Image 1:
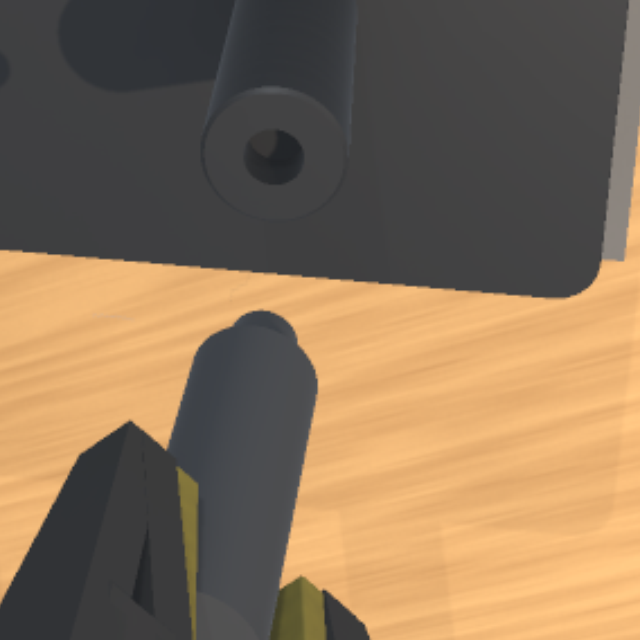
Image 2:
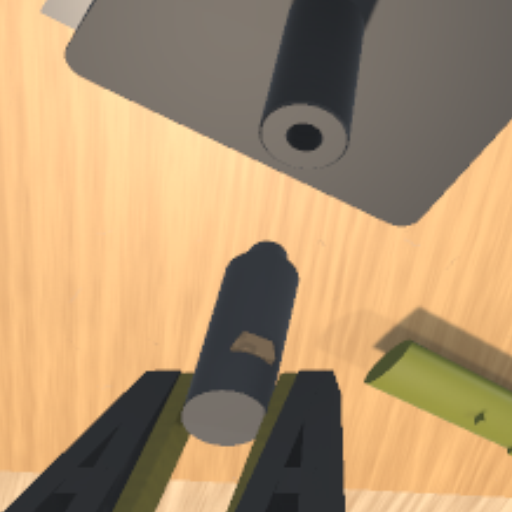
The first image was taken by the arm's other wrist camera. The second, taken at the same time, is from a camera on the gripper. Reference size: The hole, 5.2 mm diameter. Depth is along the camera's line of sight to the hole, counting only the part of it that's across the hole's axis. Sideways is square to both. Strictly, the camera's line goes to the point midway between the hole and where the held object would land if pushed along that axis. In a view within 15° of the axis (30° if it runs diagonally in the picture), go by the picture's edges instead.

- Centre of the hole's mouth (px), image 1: (273, 157)
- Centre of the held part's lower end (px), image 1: (264, 338)
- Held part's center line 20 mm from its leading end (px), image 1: (214, 541)
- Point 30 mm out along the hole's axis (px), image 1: (243, 359)
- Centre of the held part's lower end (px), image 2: (268, 255)
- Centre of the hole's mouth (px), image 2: (304, 137)
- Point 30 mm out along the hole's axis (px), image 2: (277, 279)
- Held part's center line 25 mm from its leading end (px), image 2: (230, 396)
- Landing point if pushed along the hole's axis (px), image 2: (292, 138)
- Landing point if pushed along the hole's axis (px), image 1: (286, 171)
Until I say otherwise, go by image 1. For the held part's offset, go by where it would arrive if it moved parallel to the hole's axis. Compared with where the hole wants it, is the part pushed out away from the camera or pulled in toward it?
Pushed out
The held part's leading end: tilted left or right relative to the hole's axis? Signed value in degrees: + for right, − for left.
3.9
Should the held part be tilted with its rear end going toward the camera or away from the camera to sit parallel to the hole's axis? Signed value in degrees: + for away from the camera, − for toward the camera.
-3.9
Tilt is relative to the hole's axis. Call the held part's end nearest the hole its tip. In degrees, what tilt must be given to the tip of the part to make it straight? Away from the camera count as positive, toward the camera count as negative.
+3.9°
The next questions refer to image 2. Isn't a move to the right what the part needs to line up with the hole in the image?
Yes
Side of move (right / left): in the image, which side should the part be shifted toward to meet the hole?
Right
